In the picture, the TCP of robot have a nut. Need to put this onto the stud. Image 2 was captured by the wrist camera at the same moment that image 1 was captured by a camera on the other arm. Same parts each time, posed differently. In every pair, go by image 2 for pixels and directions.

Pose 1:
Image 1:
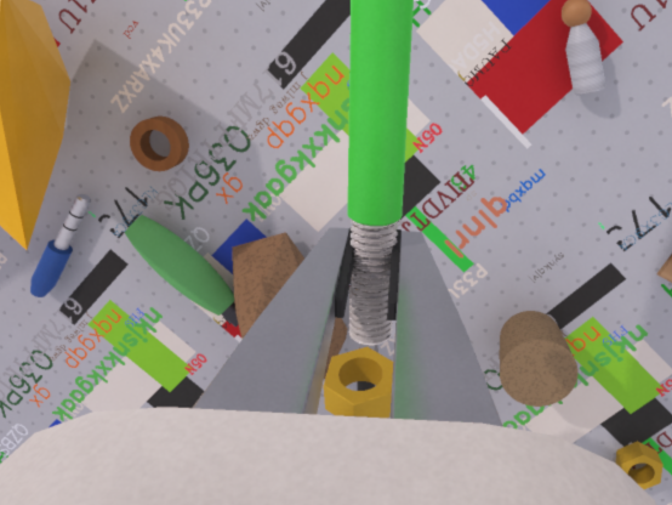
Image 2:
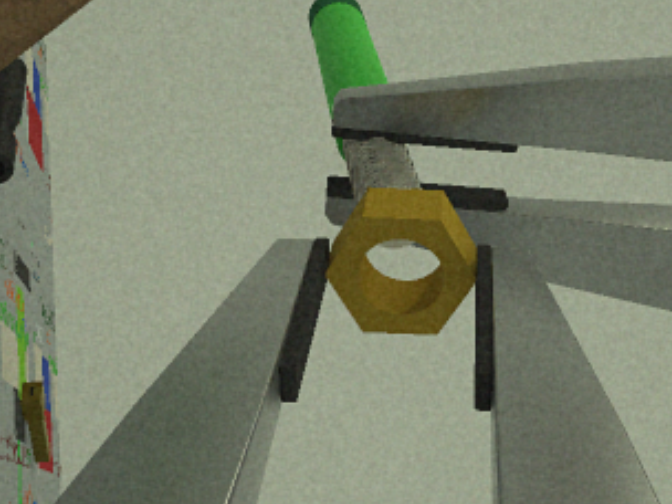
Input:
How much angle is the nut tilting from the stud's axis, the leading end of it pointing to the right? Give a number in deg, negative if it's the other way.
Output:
11.1
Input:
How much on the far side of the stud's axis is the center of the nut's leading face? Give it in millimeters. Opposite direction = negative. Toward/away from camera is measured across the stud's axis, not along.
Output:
-2
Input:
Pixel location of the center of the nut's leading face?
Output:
(404, 244)

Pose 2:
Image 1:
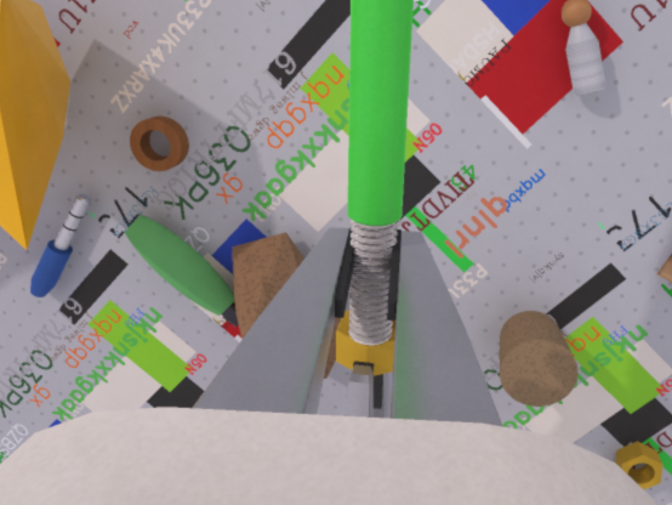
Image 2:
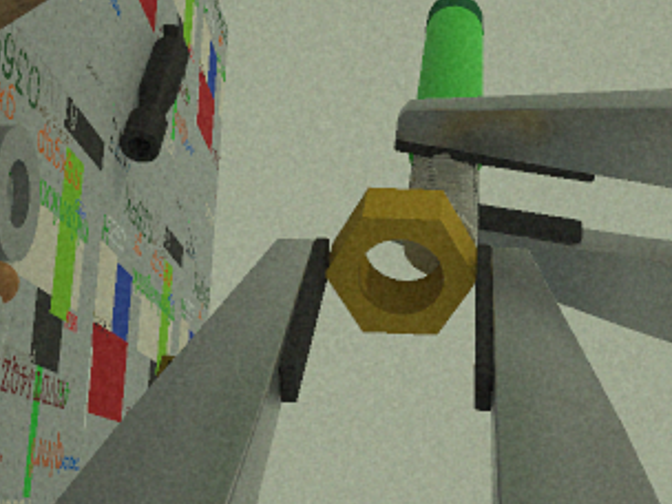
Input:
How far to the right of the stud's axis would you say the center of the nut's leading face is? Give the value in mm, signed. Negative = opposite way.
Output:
-5
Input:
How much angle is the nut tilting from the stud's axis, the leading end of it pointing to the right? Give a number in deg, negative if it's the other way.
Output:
0.0
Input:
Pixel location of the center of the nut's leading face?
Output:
(404, 244)

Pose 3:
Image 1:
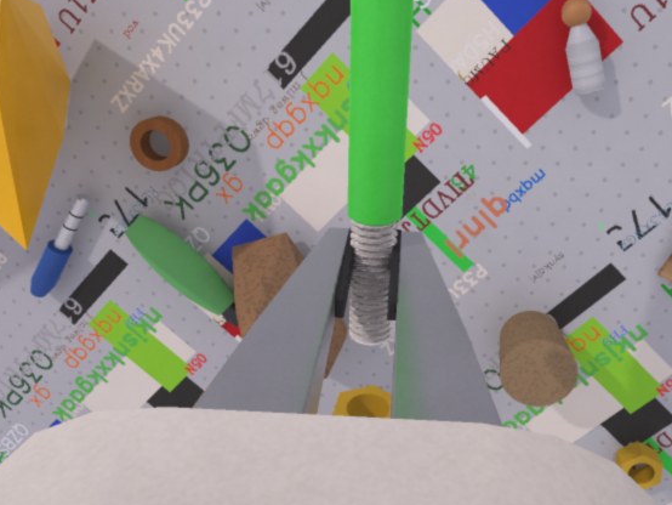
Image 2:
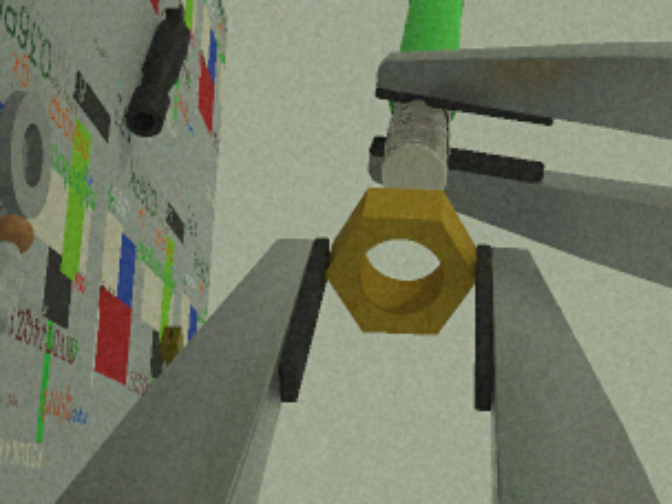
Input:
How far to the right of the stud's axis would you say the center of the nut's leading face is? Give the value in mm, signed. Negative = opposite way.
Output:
0
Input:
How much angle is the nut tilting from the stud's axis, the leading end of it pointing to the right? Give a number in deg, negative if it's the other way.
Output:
0.0
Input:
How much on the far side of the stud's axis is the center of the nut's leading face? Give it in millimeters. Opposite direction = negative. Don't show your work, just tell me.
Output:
0
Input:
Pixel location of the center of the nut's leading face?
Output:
(404, 244)

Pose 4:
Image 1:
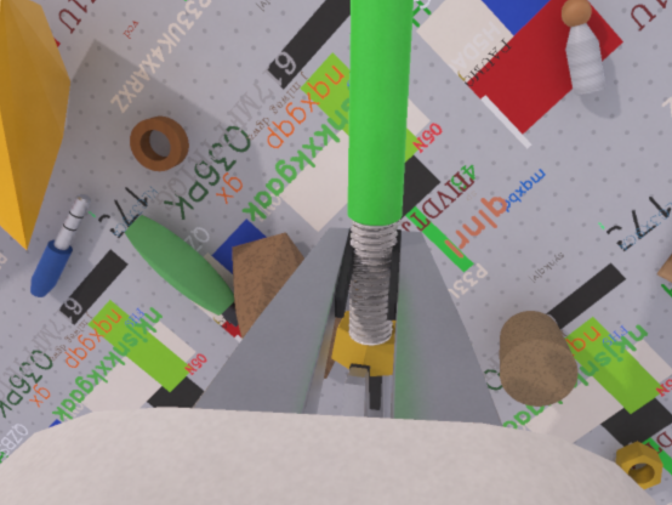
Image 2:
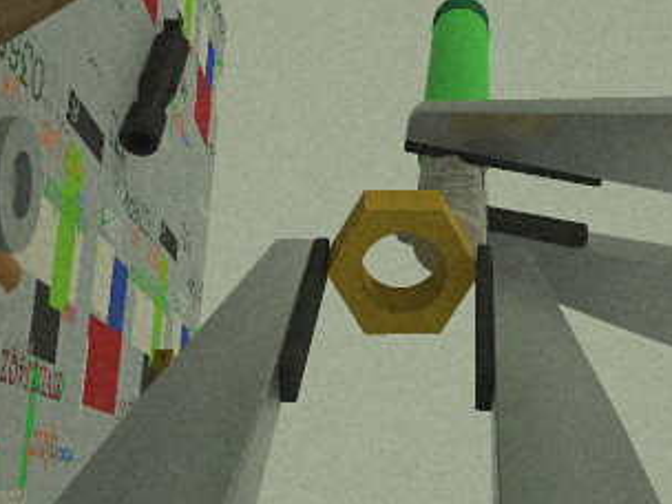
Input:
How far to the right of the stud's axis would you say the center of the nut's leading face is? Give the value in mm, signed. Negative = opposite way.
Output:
-7
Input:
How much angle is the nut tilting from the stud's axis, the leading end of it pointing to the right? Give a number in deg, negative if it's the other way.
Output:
-5.4
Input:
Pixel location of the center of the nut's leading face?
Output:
(400, 249)

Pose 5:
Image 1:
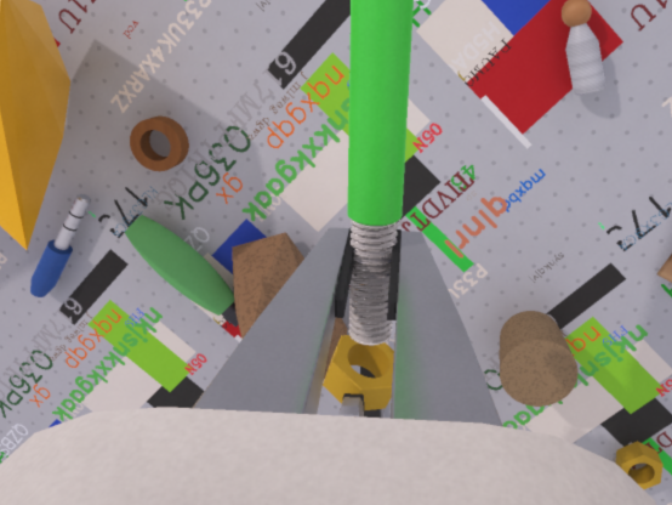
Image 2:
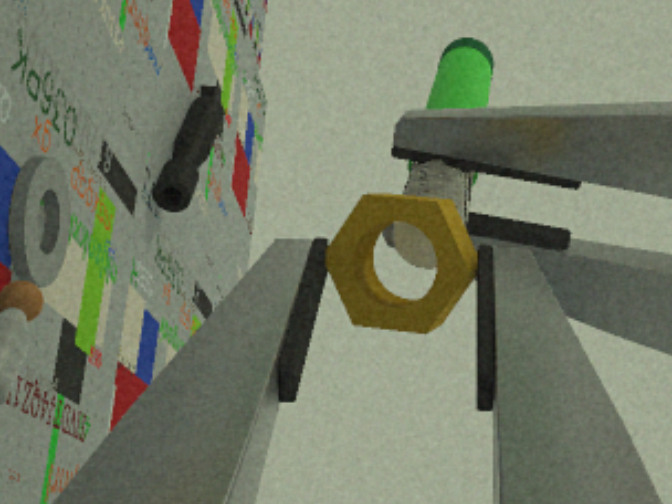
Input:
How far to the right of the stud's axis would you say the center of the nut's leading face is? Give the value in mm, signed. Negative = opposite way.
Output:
-2
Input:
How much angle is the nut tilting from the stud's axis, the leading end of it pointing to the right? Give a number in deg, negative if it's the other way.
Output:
12.9
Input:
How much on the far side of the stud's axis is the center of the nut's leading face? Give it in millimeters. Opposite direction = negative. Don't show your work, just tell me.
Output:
0
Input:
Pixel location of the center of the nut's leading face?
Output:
(412, 258)
